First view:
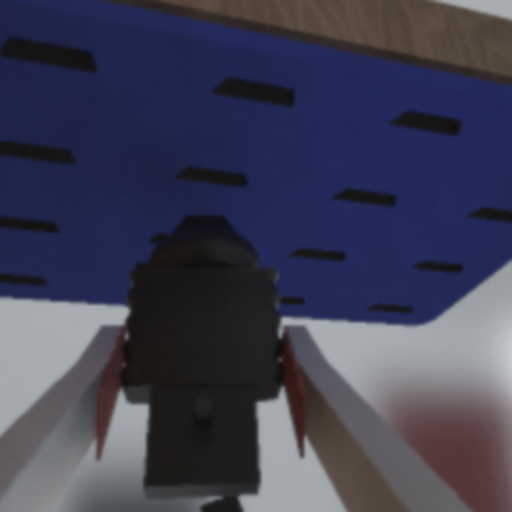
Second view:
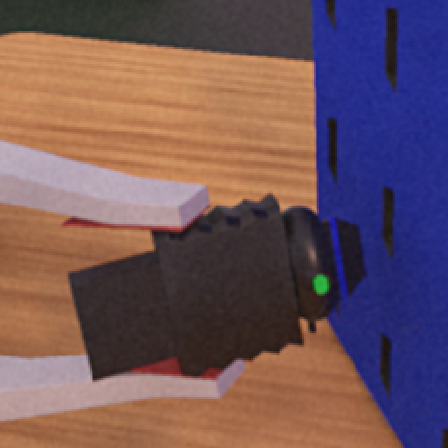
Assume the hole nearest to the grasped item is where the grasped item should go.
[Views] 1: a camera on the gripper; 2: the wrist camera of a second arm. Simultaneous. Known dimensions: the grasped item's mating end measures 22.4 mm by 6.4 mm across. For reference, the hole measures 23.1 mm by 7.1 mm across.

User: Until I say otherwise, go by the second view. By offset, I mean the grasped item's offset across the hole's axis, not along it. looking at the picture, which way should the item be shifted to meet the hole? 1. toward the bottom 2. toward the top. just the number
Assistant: 2
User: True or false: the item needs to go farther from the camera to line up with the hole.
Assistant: True
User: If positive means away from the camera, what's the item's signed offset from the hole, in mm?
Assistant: -4 mm
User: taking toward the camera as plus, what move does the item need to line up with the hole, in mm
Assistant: -4 mm
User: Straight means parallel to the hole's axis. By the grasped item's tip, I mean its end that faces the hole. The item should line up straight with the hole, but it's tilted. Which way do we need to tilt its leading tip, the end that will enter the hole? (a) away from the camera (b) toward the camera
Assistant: a
